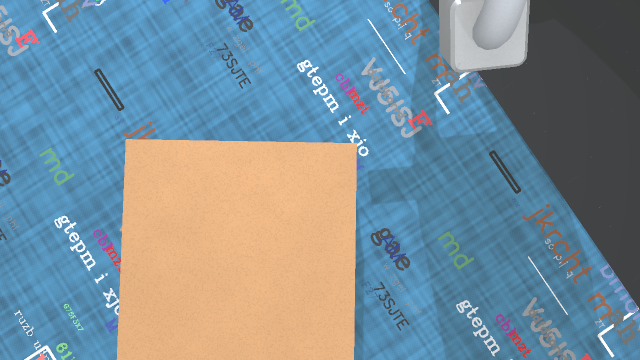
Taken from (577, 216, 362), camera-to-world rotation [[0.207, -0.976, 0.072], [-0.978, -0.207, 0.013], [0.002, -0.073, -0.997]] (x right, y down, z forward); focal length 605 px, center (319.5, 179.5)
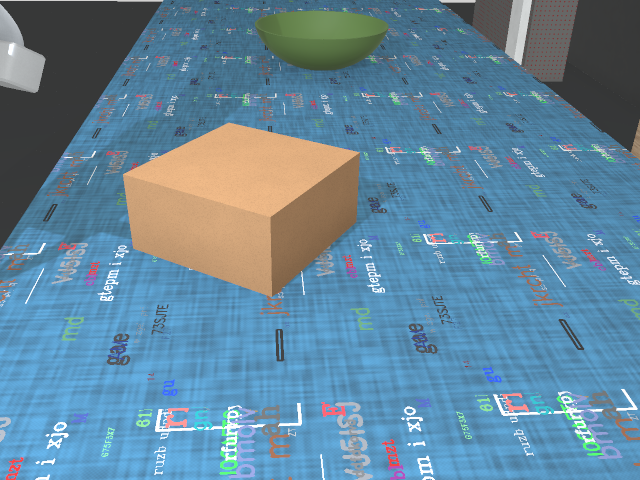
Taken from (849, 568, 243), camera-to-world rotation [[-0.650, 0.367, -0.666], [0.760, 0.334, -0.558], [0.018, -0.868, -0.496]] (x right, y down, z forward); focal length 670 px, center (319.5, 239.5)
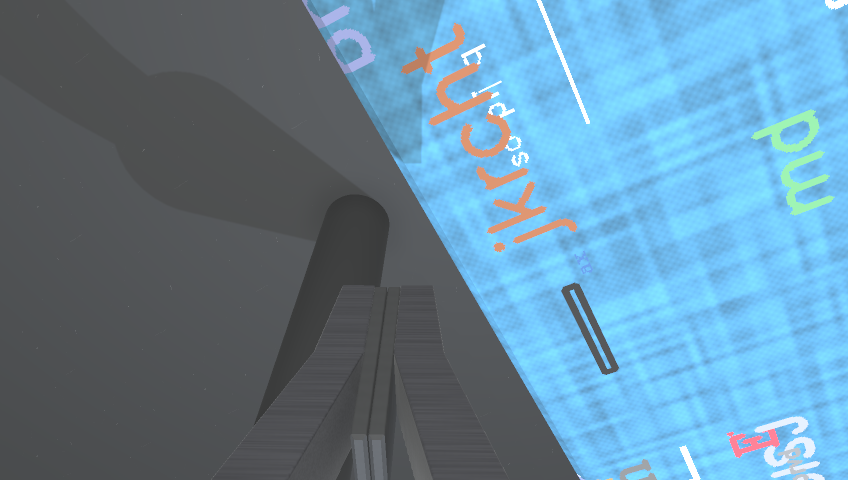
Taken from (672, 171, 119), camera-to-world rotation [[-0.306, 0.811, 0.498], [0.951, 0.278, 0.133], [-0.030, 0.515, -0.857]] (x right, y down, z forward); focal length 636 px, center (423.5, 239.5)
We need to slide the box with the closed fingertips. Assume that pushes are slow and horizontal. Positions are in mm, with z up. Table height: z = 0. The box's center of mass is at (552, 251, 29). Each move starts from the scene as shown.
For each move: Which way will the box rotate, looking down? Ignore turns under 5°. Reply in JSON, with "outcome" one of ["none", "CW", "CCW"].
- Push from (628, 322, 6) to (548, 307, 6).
{"outcome": "CCW"}
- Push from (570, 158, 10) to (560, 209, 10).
{"outcome": "none"}
